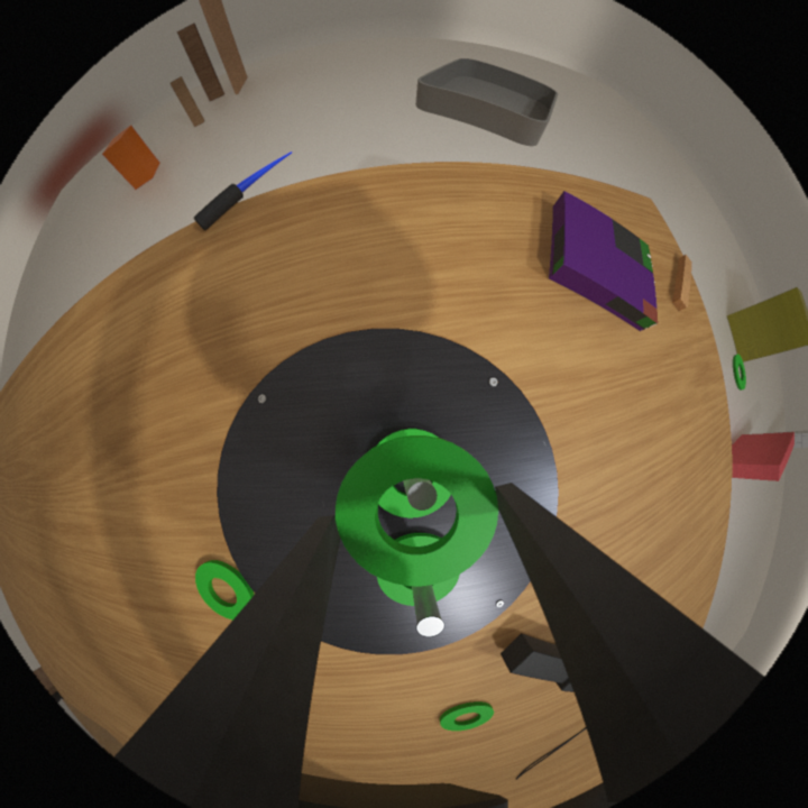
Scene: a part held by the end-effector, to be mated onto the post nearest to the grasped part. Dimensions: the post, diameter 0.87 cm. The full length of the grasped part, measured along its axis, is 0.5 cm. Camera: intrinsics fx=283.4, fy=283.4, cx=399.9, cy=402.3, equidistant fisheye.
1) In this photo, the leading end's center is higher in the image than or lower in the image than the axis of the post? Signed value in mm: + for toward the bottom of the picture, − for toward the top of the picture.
+1.5

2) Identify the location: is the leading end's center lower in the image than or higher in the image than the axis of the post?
Lower

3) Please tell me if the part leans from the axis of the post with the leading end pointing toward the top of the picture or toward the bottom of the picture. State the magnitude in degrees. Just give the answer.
Up, 3°

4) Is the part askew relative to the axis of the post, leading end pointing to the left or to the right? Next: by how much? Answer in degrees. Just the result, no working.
Right, 5°

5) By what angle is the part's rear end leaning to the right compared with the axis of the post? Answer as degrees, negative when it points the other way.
-5

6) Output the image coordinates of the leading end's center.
(416, 512)

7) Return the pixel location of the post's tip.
(422, 496)

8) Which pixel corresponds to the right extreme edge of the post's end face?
(437, 496)

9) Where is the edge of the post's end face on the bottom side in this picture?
(422, 510)

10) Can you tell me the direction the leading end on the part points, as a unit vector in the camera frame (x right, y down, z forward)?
[0.05, 0.04, 1.00]

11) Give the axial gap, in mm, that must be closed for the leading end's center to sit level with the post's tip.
Unclear when looking along the axis: roughly 1 to 12 mm. A look from the side would help.

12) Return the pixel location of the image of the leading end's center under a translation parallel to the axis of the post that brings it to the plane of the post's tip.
(413, 501)
